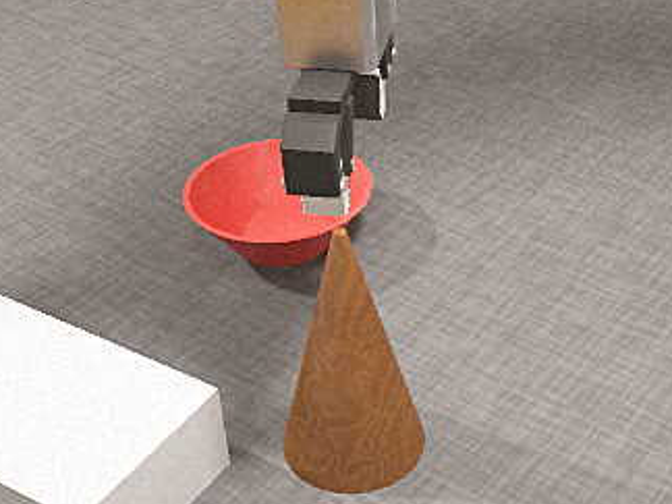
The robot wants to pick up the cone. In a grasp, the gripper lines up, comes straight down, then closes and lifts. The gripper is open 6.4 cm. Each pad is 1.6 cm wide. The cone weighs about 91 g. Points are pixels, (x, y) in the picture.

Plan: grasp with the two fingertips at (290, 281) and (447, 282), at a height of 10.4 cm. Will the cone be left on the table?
Yes.
